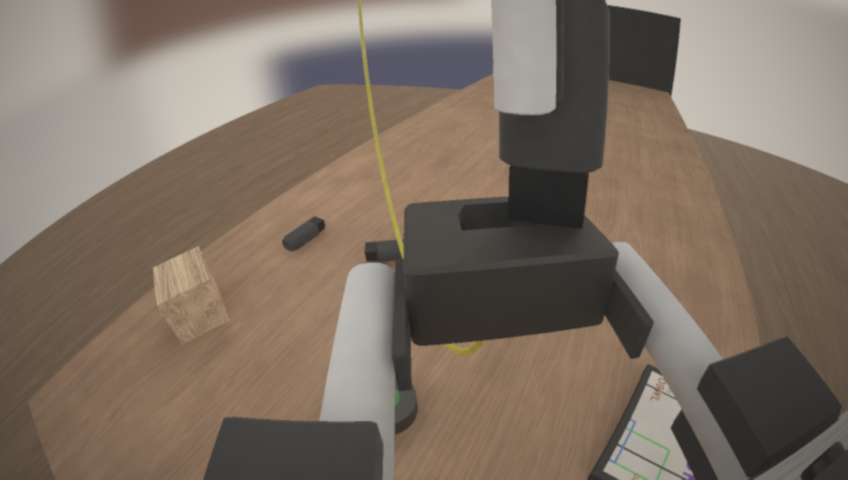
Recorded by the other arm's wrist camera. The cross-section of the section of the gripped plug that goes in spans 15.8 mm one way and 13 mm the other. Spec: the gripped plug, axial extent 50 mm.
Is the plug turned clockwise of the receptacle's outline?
Yes.
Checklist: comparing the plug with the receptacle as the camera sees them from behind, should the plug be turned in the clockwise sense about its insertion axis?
No
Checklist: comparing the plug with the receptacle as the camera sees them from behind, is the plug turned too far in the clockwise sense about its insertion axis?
Yes
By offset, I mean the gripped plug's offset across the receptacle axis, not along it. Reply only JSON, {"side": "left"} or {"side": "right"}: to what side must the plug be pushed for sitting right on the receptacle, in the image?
{"side": "left"}
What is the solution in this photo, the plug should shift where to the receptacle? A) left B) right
A
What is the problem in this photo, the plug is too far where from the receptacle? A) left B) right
B
